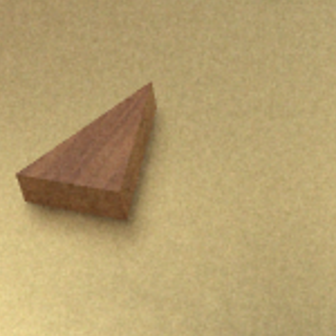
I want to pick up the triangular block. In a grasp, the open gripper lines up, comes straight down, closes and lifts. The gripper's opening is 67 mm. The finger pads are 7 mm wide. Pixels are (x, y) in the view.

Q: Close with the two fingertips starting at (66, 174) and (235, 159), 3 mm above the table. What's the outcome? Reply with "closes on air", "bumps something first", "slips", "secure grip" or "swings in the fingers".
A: bumps something first
